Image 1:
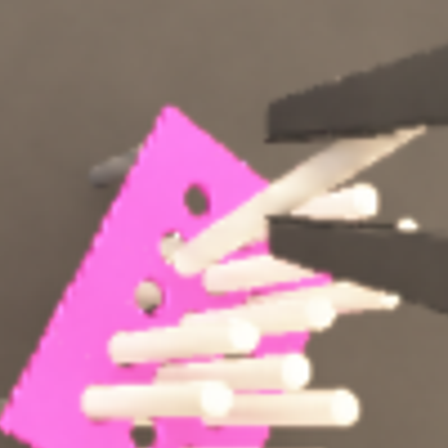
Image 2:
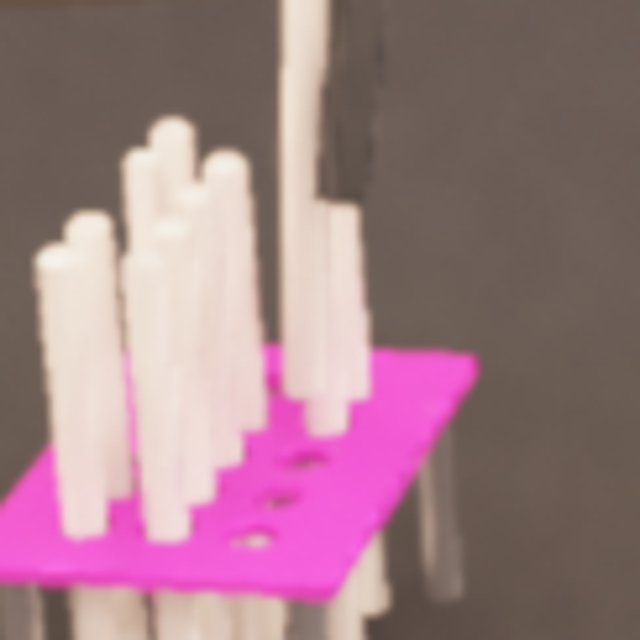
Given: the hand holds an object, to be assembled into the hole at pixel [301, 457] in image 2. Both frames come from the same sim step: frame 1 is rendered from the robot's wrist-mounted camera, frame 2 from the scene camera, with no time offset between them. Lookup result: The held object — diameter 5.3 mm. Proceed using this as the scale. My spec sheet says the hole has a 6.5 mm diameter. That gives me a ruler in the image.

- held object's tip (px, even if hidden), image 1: (183, 263)
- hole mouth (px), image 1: (152, 296)
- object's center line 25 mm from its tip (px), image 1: (263, 211)
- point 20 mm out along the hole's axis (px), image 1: (214, 285)
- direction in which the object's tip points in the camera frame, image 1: [-0.47, 0.39, 0.79]
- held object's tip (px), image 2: (304, 393)
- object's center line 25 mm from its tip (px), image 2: (305, 227)
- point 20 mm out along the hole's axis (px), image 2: (290, 314)
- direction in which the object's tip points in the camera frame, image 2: [-0.02, 0.89, 0.46]
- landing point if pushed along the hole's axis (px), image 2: (311, 472)
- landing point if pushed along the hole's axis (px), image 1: (151, 271)
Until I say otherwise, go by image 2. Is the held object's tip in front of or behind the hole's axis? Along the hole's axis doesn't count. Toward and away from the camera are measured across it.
in front
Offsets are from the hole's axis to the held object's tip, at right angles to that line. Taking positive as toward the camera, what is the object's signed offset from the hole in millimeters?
+4.6 mm
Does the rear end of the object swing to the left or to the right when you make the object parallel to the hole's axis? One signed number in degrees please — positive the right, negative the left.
-4
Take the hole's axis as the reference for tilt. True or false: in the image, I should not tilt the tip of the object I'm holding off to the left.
True
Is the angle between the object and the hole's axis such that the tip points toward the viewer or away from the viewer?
away
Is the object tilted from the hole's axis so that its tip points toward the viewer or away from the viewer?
away
